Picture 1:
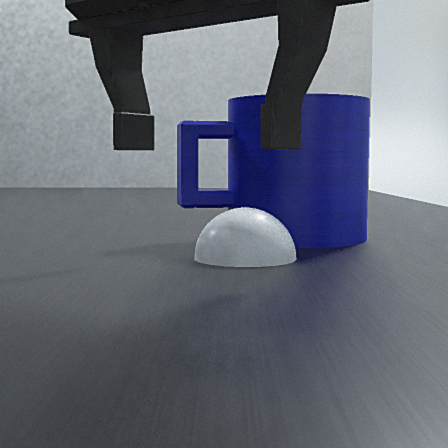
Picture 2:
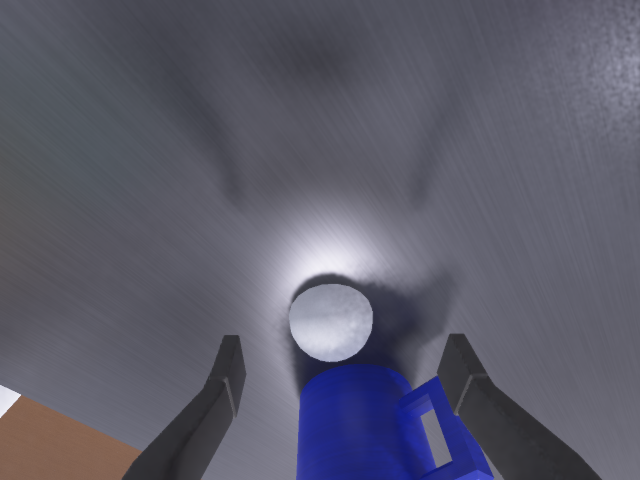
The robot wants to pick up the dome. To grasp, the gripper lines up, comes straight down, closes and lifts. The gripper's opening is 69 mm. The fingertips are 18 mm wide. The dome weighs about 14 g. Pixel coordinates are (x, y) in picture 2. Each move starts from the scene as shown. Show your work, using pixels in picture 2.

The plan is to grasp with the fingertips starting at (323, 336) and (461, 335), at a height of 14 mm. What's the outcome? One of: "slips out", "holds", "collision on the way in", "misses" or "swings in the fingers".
Way in: a finger hits the dome at (322, 349).
Answer: collision on the way in

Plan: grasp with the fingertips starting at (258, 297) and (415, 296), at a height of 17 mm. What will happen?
Way in: clear.
Between the pads: nothing. They close 6 mm to the side of it.
Answer: The fingers miss it, and close on air.
